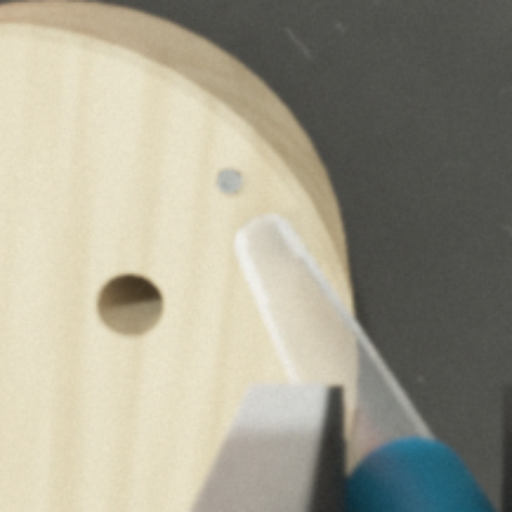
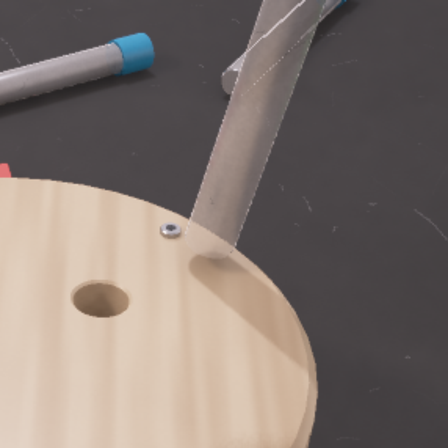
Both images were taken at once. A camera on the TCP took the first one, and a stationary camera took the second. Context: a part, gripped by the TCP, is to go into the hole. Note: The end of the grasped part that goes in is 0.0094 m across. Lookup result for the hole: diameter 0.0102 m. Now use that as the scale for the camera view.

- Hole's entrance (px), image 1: x=130, y=306
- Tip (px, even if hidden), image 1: x=265, y=243
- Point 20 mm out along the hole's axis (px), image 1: x=106, y=358
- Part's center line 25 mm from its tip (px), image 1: x=294, y=296
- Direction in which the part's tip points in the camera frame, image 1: [-0.26, -0.20, 0.95]
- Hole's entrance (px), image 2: x=101, y=298
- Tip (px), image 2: x=208, y=245
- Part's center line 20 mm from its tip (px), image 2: x=241, y=150
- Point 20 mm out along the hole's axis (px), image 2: x=107, y=203
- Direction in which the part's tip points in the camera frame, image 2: [-0.16, 0.75, 0.64]
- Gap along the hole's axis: 3 mm
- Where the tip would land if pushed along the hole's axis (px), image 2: x=206, y=259
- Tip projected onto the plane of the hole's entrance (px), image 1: x=266, y=236
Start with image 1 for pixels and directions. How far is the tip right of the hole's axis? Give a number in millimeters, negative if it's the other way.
16
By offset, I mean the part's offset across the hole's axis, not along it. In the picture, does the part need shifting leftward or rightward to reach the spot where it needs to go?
It needs shifting leftward.
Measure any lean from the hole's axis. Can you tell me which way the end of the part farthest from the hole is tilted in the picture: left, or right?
Right
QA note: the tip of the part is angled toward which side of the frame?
Left
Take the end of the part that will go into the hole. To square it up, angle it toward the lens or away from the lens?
Toward the lens
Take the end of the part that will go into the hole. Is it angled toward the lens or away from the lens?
Away from the lens
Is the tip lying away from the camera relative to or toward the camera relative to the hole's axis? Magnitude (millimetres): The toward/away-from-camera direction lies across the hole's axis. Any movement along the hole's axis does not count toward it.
Toward, 17 mm
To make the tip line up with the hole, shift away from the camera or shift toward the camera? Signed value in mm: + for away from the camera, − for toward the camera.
17
